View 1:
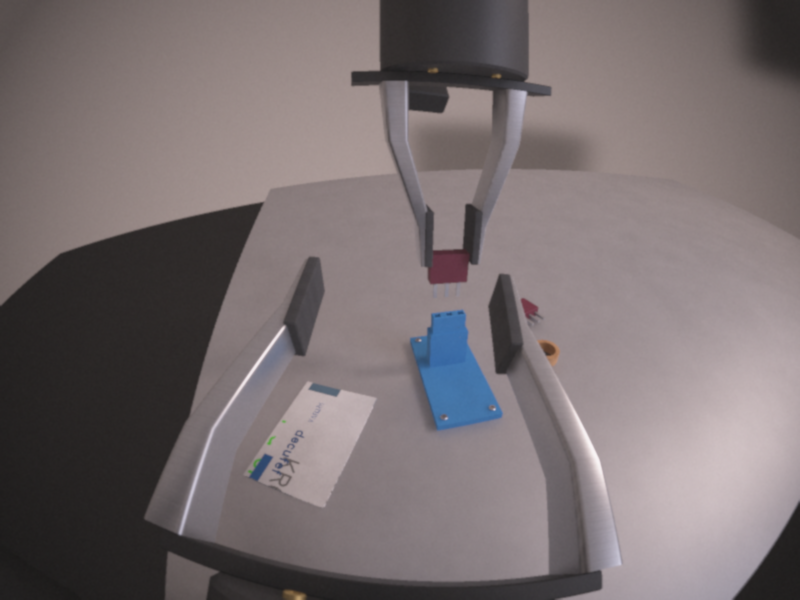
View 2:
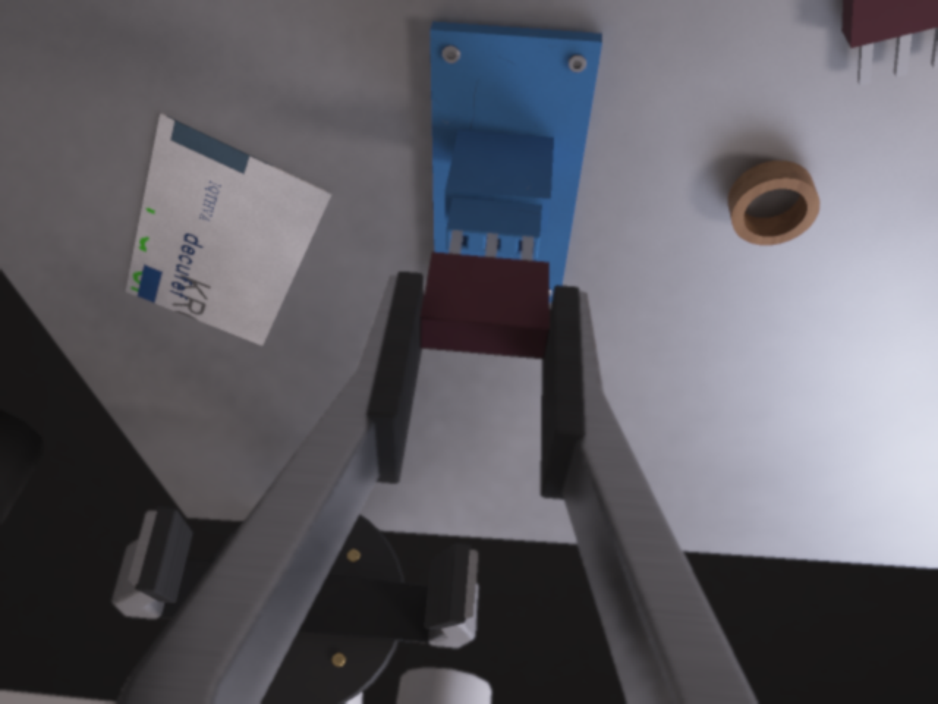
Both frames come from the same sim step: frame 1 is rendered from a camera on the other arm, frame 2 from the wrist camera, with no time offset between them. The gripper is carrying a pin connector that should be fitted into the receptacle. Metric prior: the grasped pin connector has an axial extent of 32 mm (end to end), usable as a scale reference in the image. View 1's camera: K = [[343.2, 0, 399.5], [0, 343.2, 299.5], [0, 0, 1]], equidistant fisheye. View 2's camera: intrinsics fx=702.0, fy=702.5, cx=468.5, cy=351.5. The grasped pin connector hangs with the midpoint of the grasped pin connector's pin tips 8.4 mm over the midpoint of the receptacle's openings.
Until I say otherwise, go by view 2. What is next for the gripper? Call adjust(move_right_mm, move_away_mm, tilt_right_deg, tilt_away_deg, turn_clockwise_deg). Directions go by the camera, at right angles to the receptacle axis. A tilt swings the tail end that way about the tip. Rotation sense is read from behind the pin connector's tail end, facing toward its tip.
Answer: adjust(0.2, 8.9, -2, 2, -1)
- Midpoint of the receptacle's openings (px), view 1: (448, 313)
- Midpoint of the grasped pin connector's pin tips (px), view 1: (446, 296)
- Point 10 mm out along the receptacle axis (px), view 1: (449, 301)
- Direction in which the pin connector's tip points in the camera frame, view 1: [0.01, 0.87, 0.49]
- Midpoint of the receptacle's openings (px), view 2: (492, 244)
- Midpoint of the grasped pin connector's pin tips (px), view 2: (492, 237)
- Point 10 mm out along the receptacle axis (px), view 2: (488, 271)
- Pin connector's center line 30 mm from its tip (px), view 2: (483, 331)
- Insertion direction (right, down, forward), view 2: [0.11, -0.74, 0.66]
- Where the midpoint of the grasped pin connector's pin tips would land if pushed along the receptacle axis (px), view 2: (495, 215)
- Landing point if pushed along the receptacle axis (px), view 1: (445, 306)
